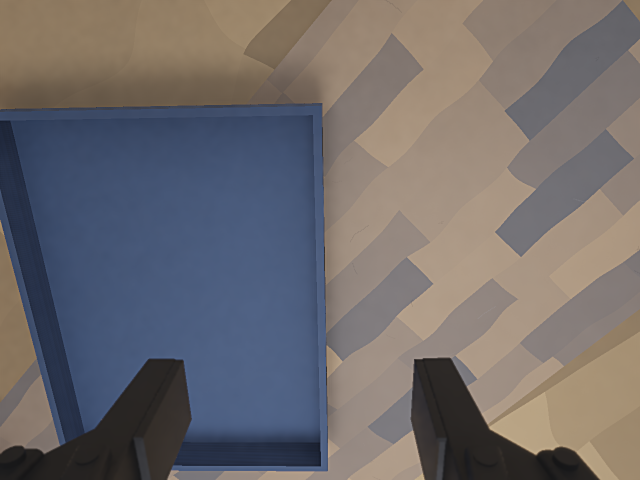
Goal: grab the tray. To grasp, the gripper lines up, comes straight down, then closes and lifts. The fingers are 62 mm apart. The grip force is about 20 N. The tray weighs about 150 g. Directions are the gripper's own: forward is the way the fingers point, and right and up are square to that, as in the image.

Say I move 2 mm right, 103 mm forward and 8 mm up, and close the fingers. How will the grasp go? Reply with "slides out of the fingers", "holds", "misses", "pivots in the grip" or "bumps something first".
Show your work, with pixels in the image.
Open fingertips: (253, 237) and (382, 236)
Their height above the table: 31 mm
Way in: clear.
Between the pads: nothing. They close 9 mm short of it.
Answer: misses

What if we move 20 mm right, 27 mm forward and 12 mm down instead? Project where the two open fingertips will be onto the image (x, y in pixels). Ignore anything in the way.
(273, 368) and (457, 367)

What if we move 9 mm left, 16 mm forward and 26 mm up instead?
(162, 282) and (375, 280)

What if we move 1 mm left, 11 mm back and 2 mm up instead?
(169, 409) and (414, 409)
